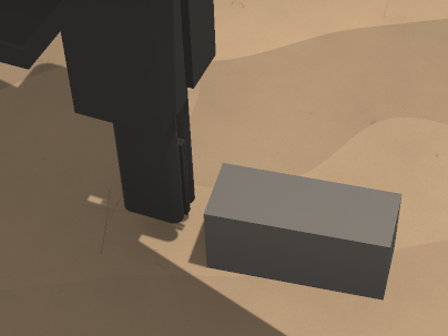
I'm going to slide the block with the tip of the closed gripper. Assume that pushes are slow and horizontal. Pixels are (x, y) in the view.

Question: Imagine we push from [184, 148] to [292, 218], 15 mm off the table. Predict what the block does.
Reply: It slides, and turns counterclockwise by about 20° (seen from above).
